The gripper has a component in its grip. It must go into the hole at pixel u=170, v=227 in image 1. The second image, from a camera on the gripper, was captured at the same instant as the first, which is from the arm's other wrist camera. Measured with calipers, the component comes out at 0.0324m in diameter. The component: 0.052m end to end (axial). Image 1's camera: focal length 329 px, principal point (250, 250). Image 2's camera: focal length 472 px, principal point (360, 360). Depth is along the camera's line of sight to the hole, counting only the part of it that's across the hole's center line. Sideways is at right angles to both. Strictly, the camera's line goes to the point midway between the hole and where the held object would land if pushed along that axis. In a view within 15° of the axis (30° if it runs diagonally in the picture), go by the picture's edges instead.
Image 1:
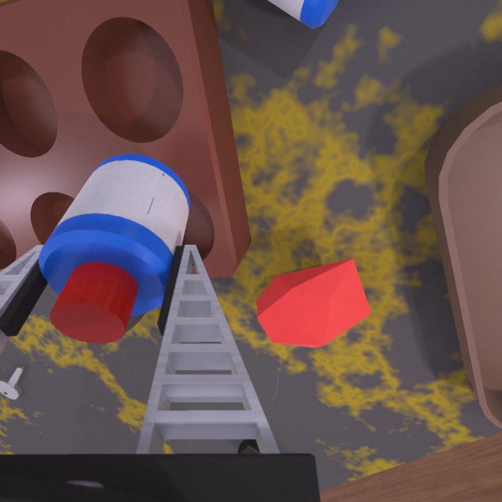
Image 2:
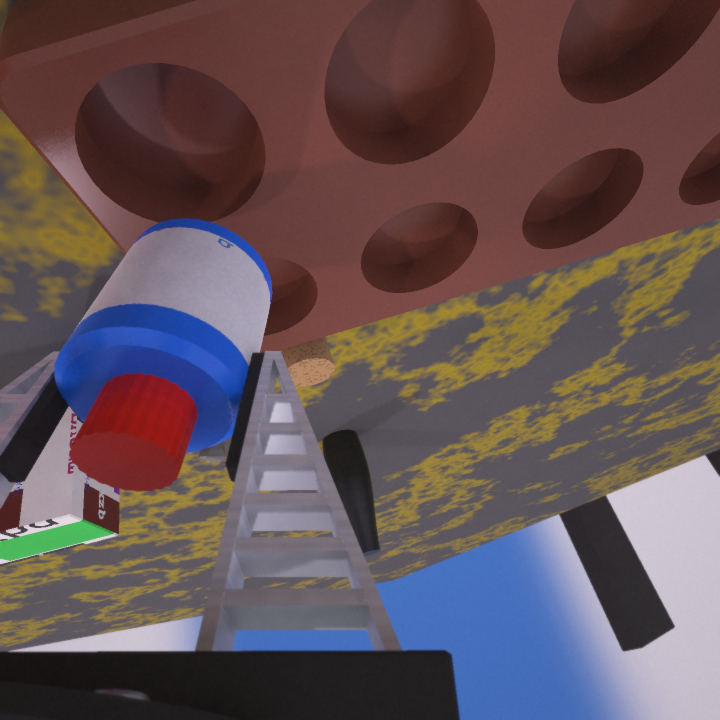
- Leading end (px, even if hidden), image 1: (142, 195)
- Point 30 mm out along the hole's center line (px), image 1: (130, 262)
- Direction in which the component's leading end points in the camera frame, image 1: [0.00, -0.69, 0.73]
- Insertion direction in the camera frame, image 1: [0.24, -0.46, 0.86]
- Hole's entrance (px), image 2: (177, 156)
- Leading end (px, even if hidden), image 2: (204, 278)
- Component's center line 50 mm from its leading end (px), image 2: (129, 455)
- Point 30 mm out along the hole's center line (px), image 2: (185, 253)
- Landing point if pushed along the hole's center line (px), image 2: (198, 226)
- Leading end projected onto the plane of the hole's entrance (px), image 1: (167, 180)
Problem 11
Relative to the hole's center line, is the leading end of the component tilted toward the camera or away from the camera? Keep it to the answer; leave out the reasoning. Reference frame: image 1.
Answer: Away
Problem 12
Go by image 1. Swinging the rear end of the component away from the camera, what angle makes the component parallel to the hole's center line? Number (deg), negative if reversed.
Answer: 2
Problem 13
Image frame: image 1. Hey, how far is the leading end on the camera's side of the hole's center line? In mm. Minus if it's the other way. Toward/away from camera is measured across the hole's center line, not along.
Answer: 12.6
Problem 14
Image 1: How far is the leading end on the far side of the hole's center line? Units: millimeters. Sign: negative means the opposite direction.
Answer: -12.6
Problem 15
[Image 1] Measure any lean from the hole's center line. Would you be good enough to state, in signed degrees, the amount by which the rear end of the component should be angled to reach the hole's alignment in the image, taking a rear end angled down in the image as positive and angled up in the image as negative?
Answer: -21°
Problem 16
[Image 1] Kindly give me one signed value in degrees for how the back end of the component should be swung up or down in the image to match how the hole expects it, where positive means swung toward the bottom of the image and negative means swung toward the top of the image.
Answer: -21°
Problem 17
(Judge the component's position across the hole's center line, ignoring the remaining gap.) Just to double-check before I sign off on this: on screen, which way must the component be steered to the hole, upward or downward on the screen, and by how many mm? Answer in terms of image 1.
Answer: Downward, 15.3 mm
